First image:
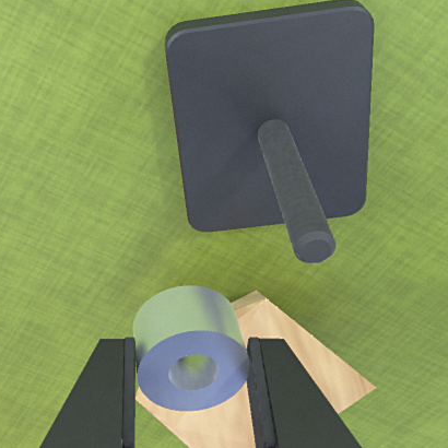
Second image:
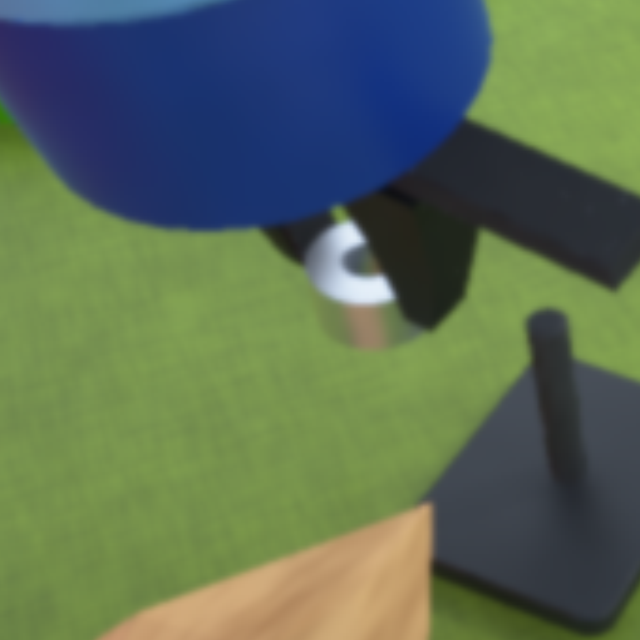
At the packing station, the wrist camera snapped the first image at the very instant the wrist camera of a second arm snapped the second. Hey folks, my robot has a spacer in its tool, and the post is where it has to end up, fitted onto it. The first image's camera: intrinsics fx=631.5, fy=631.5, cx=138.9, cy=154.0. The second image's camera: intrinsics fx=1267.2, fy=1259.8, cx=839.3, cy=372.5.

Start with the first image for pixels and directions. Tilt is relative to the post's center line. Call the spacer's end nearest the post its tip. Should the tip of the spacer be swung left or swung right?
It should be swung right.

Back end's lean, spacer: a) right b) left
a

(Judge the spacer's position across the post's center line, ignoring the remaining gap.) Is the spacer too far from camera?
Yes

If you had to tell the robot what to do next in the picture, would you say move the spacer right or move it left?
I'd say move it right.

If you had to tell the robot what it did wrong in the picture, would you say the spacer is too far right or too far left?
I'd say it's too far left.
